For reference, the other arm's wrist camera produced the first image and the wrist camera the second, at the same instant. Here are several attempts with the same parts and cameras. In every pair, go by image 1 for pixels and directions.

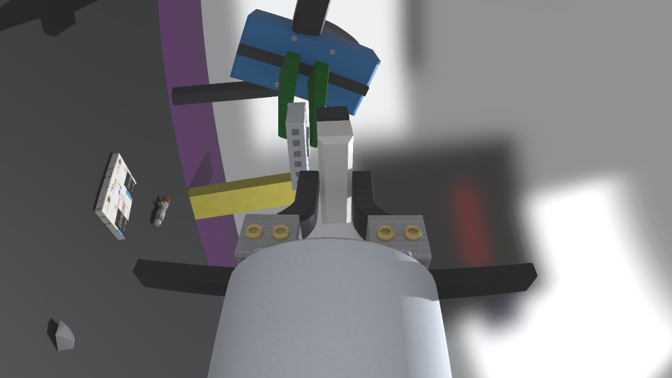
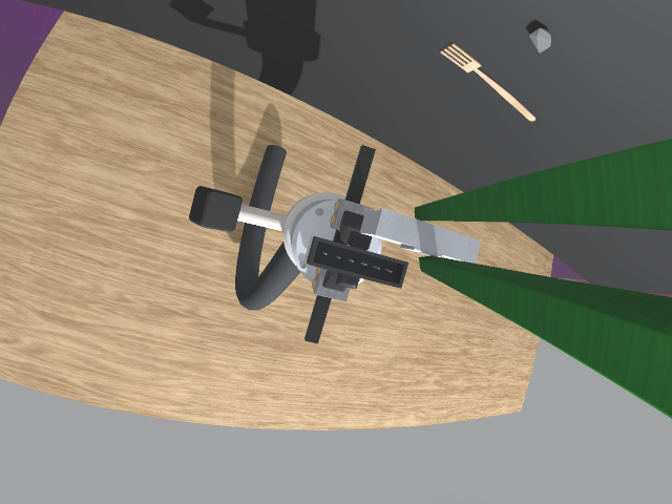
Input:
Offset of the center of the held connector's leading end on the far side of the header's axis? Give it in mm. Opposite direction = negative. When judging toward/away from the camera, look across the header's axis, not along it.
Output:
13
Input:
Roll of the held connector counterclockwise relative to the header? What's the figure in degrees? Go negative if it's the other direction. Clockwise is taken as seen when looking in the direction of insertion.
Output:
0
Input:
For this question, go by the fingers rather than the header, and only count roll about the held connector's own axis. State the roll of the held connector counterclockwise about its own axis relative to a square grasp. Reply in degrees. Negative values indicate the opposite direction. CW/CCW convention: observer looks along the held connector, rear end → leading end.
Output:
-22
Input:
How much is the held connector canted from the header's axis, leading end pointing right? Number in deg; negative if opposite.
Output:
0
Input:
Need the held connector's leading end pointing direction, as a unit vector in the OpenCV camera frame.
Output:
[0.07, 0.64, -0.77]

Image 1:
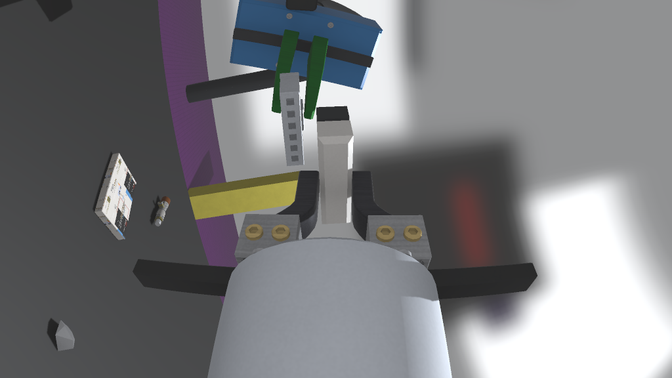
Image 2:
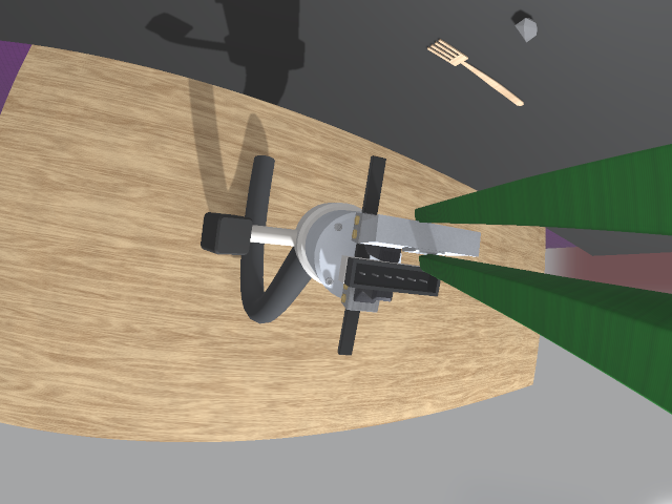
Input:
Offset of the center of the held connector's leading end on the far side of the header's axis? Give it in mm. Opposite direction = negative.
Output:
-3
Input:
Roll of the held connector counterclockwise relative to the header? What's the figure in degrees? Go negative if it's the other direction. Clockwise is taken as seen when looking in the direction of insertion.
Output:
1
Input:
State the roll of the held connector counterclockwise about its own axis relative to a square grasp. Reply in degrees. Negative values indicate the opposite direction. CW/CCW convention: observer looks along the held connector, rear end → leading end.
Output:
-15
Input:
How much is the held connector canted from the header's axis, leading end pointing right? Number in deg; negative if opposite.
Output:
3
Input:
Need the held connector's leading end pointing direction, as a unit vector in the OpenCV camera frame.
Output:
[0.13, 0.66, -0.74]

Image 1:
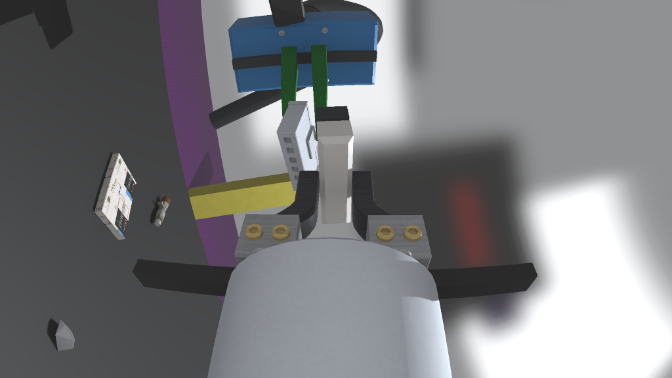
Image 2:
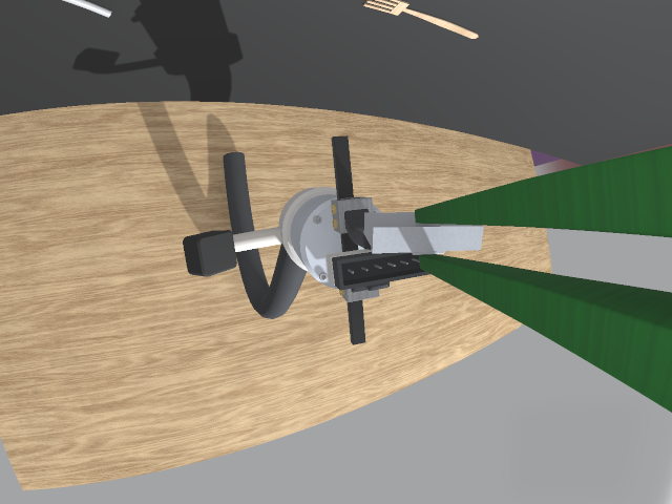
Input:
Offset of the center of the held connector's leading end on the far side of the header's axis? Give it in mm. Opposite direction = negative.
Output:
11
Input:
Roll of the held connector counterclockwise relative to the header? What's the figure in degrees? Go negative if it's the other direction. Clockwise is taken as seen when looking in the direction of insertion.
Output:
-5
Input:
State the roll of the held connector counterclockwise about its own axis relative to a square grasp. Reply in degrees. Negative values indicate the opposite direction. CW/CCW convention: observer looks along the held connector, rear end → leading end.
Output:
-6
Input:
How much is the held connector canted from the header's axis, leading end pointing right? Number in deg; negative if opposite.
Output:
-13
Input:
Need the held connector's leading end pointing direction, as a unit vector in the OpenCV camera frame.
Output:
[-0.16, 0.77, -0.62]

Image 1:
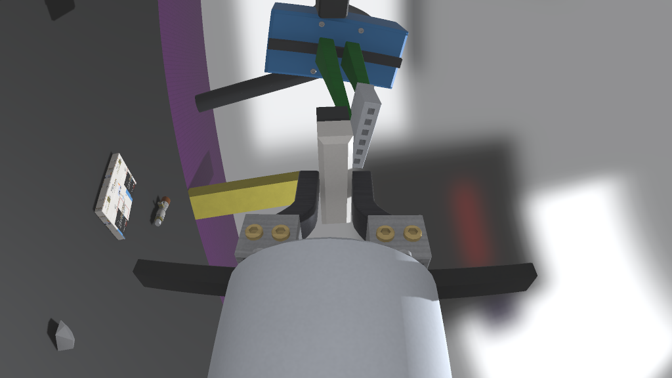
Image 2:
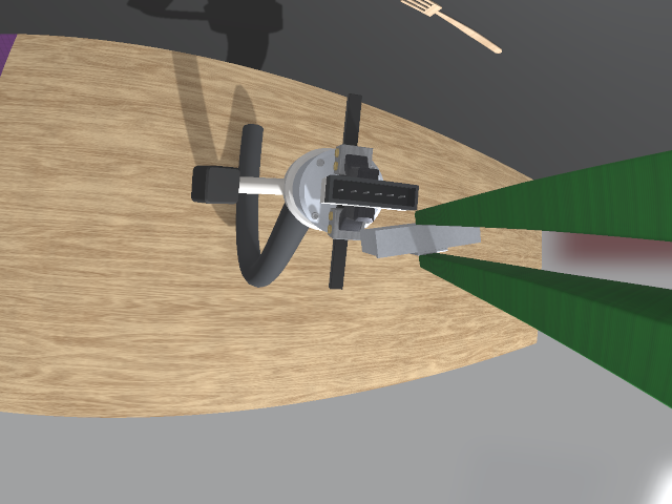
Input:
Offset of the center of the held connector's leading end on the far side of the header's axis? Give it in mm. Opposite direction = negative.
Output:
10
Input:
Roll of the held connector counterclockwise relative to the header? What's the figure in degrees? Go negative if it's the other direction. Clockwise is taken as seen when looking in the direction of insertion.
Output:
11
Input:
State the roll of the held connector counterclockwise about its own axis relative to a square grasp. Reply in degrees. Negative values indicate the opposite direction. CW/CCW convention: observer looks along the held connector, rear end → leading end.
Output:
0
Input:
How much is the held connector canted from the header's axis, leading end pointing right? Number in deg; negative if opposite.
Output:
2
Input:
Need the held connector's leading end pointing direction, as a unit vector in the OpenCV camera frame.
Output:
[0.10, 0.67, -0.73]

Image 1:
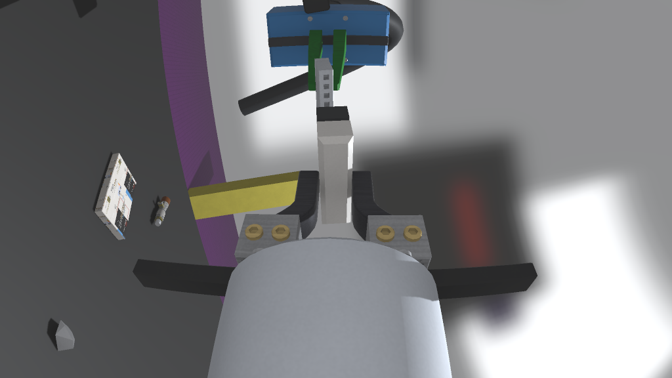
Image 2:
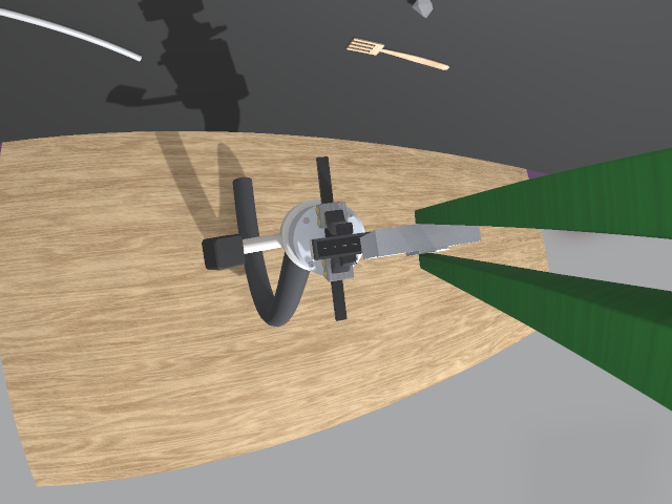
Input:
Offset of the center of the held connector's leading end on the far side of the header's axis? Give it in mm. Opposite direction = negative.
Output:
7
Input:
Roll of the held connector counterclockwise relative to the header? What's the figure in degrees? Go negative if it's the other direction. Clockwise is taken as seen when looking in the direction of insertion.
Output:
0
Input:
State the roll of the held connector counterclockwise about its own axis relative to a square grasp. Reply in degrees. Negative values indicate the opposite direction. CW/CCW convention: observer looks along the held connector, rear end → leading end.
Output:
0
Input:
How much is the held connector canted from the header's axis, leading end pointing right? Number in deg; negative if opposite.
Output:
5
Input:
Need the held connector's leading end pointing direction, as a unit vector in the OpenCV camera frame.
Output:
[0.16, 0.65, -0.74]

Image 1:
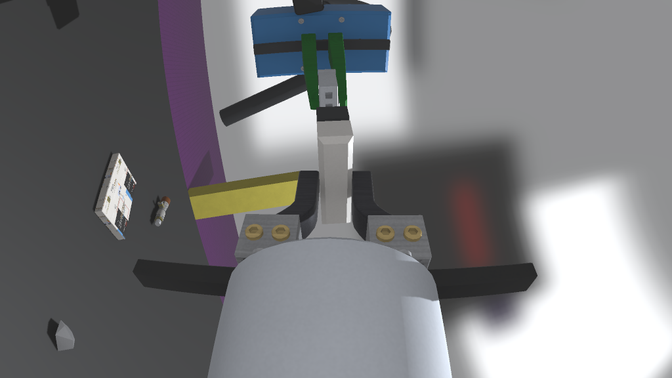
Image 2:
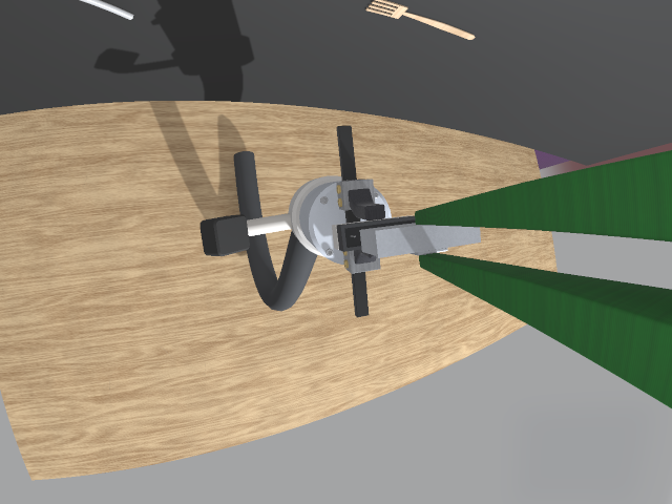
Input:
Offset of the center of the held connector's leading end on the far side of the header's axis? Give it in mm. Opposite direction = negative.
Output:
0
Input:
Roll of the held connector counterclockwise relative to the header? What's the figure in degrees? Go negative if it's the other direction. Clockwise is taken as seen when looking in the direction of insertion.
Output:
0
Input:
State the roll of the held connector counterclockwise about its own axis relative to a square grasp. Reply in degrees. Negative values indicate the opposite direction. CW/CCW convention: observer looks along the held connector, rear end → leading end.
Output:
0
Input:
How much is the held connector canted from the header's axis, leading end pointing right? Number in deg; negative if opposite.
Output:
0
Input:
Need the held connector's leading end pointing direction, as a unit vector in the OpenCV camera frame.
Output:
[0.07, 0.66, -0.74]
